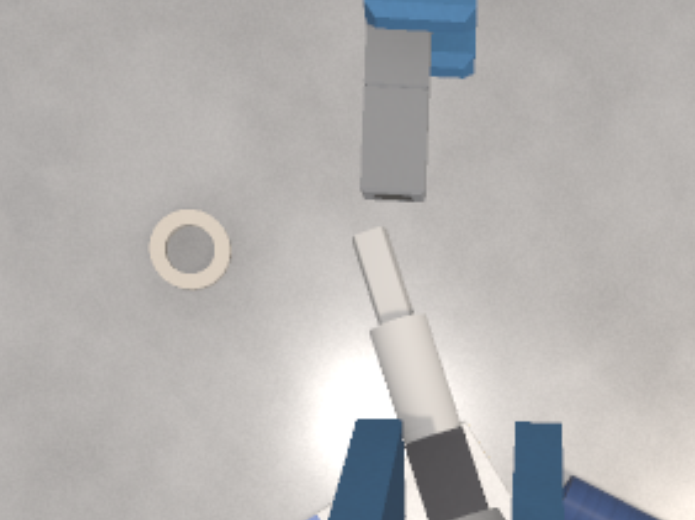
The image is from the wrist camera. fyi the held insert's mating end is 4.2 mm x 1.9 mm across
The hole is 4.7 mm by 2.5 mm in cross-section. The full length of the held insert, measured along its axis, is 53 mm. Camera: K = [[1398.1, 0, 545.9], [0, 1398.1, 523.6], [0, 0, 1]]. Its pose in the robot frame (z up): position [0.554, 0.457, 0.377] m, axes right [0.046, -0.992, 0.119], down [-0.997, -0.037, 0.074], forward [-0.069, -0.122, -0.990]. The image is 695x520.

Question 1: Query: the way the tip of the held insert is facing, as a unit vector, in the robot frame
[0.93, 0.34, -0.13]
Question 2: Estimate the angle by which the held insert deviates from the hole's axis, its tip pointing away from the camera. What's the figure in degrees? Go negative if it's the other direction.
5
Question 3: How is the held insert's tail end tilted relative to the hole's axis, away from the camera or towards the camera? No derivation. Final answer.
Towards
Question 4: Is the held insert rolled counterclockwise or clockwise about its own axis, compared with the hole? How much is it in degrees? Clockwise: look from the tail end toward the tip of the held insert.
Hard to tell from this view: somewhere between 12° clockwise and 19° counterclockwise. I'd look again from closer, or from another side.
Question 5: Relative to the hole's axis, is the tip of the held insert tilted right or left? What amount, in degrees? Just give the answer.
Left, 20°
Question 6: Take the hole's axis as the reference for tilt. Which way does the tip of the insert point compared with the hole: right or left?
Left
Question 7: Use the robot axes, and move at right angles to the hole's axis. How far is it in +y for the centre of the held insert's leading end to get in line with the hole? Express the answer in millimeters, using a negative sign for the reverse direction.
-2.6
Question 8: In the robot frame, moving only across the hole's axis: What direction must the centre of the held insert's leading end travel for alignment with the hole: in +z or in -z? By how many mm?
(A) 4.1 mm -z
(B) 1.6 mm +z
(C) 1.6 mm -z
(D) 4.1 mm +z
A
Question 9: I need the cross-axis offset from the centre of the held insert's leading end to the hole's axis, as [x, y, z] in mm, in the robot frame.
[-0.3, -2.6, -4.1]
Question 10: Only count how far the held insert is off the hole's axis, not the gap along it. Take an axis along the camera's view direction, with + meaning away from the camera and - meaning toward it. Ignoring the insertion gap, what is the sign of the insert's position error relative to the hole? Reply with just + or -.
-
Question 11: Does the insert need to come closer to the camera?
No.
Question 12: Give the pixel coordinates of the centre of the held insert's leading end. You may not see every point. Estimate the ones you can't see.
[368, 232]
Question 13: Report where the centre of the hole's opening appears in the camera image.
[393, 197]
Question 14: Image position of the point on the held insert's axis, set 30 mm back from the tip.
[451, 489]
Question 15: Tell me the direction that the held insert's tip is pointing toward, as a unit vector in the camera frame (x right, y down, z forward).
[-0.31, -0.95, 0.03]
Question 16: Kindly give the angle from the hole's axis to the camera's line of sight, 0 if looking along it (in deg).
78°
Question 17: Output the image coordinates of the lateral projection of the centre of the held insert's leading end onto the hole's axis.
[391, 241]
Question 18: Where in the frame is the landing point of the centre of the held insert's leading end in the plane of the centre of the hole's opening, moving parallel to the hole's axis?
[369, 187]
